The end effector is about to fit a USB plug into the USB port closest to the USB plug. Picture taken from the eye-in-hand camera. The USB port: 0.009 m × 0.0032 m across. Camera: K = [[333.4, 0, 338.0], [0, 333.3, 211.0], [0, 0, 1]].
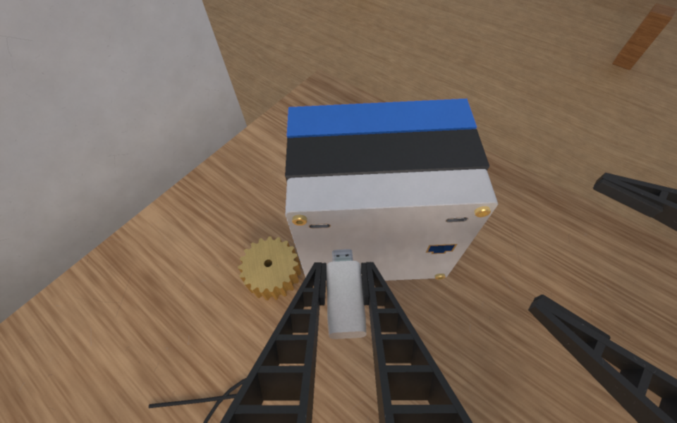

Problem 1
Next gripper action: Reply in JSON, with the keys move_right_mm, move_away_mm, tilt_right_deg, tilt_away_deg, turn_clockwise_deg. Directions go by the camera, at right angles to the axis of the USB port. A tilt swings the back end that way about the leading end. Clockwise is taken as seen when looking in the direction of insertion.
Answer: {"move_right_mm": -9.2, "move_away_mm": -0.6, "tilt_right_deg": 0, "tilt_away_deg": 13, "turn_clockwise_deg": -1}

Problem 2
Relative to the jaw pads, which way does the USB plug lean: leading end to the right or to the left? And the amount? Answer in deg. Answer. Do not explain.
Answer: left, 3 deg
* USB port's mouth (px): [319, 226]
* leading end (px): [342, 250]
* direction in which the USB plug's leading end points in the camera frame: [-0.05, -0.72, 0.69]
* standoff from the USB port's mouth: 11.8 mm
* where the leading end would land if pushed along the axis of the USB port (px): [341, 226]
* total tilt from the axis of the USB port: 13 deg
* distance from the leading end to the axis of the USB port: 9.2 mm
